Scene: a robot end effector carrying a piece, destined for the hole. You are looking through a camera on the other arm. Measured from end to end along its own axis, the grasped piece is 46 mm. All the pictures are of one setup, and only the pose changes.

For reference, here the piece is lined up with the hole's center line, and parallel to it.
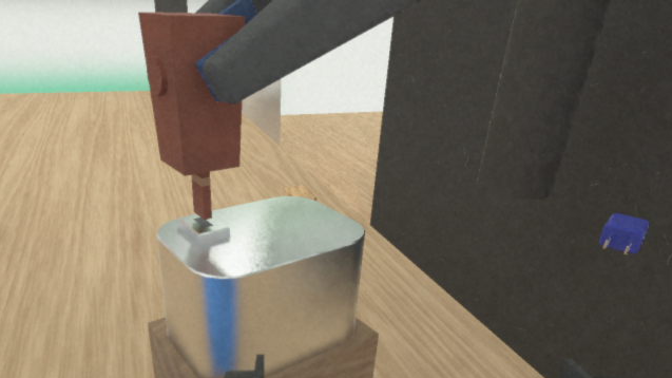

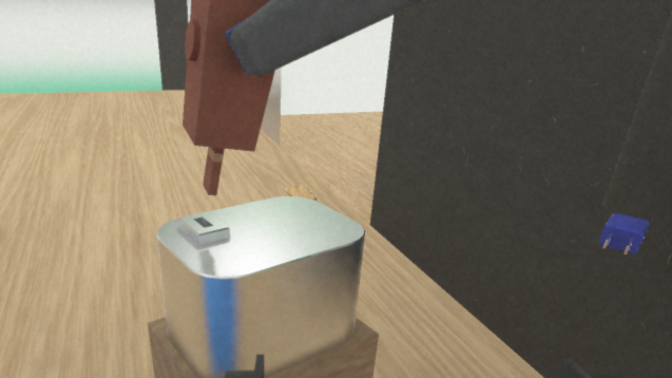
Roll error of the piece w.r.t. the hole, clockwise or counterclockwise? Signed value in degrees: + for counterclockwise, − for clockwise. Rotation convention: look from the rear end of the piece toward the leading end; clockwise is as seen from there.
-12.7
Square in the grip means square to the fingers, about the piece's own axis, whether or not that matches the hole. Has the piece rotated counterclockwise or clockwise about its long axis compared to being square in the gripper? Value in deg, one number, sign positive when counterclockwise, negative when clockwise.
2.1
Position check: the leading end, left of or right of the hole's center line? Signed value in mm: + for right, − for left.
2
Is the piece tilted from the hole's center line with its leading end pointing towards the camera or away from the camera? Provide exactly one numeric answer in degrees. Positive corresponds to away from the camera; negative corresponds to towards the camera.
3.3
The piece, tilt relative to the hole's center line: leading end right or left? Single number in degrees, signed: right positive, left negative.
-10.9
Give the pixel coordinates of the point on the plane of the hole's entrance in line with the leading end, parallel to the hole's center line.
(211, 220)

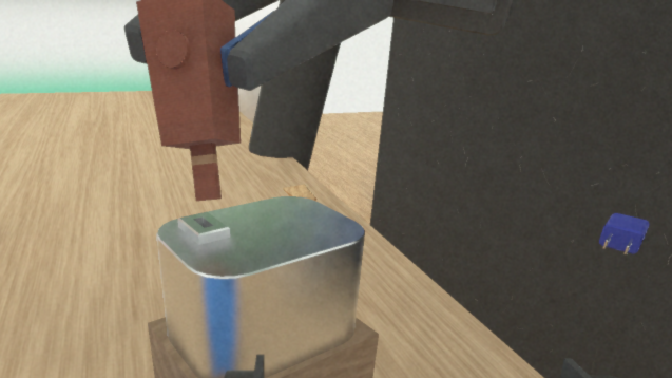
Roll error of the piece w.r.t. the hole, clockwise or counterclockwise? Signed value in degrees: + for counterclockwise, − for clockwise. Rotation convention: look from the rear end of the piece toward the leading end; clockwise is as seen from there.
36.5
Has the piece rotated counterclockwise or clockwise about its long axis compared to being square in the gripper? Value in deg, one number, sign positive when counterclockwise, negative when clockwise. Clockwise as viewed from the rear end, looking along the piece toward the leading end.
2.7
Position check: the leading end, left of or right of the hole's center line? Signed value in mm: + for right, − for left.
2
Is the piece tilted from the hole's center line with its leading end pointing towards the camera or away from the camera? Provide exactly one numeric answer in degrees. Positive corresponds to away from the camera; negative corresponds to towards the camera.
-21.4
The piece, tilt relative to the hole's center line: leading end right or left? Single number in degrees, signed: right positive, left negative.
3.0
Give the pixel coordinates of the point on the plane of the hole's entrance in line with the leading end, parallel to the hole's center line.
(210, 223)

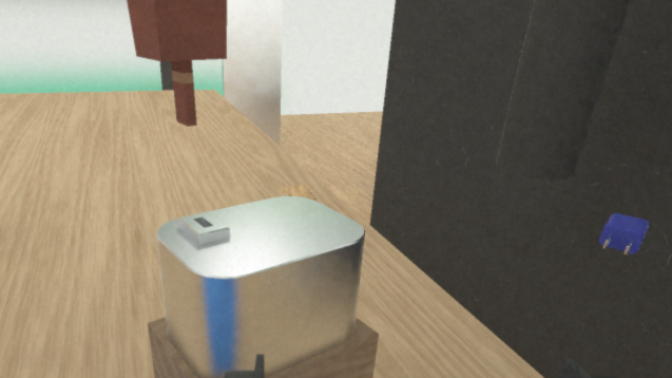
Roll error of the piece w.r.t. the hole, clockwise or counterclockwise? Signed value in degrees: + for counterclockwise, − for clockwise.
-0.2
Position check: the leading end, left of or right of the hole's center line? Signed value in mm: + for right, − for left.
-2
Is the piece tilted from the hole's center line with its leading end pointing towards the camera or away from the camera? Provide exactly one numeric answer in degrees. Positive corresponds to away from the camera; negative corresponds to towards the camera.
-1.4
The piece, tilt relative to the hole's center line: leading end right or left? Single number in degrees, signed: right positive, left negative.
1.0
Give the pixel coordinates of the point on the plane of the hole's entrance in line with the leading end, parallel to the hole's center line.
(194, 230)

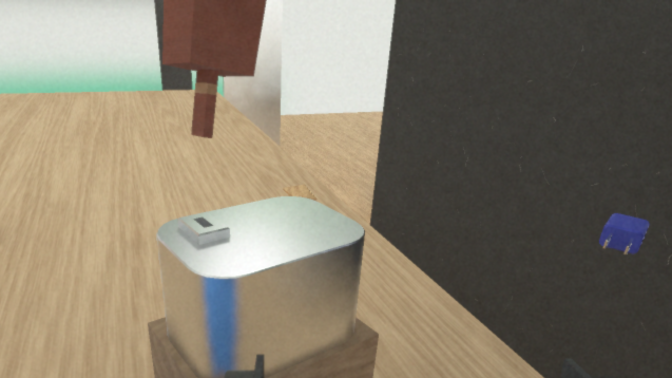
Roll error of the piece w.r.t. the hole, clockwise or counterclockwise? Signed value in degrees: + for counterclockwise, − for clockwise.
-0.6
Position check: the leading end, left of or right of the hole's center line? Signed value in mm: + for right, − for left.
1
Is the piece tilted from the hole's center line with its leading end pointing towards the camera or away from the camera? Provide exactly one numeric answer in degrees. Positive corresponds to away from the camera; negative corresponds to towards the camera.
-12.0
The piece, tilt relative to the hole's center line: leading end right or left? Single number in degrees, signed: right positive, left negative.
-8.7
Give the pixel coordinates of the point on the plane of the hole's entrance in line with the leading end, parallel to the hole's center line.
(207, 238)

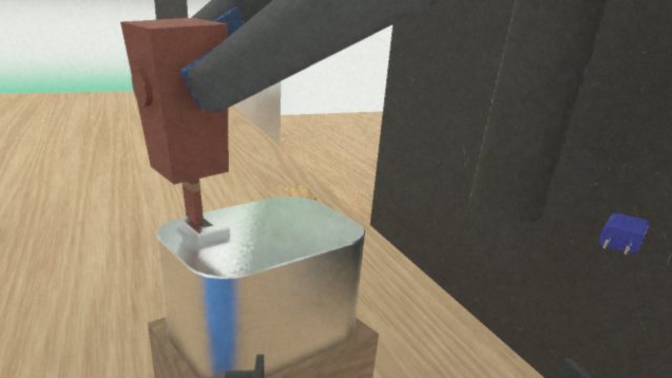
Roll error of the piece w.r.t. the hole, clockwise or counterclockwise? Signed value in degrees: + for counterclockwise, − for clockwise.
0.3
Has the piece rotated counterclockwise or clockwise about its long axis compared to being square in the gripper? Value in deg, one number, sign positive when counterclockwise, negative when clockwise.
0.1
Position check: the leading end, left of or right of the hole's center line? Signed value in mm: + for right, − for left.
-2
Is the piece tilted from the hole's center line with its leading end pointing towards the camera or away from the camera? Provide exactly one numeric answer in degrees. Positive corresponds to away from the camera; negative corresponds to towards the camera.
2.7
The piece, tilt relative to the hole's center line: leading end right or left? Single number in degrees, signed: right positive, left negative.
2.2
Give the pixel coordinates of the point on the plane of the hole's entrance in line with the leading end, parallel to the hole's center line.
(194, 220)

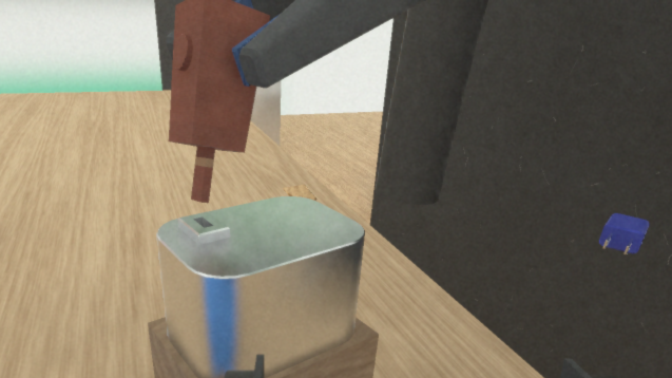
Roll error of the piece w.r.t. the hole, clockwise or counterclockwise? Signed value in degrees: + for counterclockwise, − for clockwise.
-1.2
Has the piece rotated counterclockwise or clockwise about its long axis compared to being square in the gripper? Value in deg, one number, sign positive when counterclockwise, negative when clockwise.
-15.6
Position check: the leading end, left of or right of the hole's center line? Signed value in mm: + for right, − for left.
-1
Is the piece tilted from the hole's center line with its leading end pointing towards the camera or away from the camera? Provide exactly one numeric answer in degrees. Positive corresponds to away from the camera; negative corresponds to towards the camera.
-16.9
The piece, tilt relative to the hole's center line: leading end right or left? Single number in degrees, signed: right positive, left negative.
-10.2
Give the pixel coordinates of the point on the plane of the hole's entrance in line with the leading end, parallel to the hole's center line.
(200, 220)

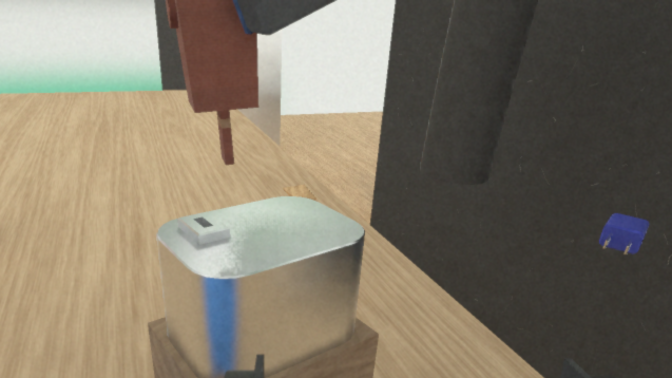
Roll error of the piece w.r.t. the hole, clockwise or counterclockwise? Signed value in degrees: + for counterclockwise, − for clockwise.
-18.8
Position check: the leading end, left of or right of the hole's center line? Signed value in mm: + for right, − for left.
7
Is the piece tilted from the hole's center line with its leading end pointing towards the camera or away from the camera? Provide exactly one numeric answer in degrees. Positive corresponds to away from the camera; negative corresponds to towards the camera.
0.2
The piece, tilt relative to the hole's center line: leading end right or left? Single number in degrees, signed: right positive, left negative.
3.7
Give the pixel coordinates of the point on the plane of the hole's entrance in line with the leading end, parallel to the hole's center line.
(229, 220)
